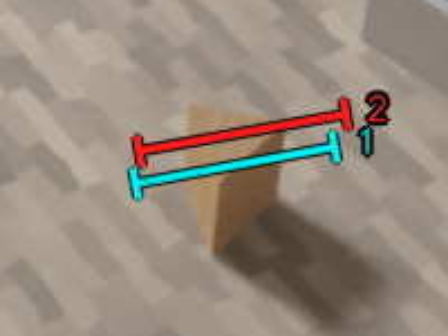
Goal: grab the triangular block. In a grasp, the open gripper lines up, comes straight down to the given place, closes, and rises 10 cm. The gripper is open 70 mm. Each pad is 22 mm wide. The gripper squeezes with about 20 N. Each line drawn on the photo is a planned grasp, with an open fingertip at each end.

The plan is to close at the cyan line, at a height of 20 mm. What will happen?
It's held firmly, and lifts cleanly.
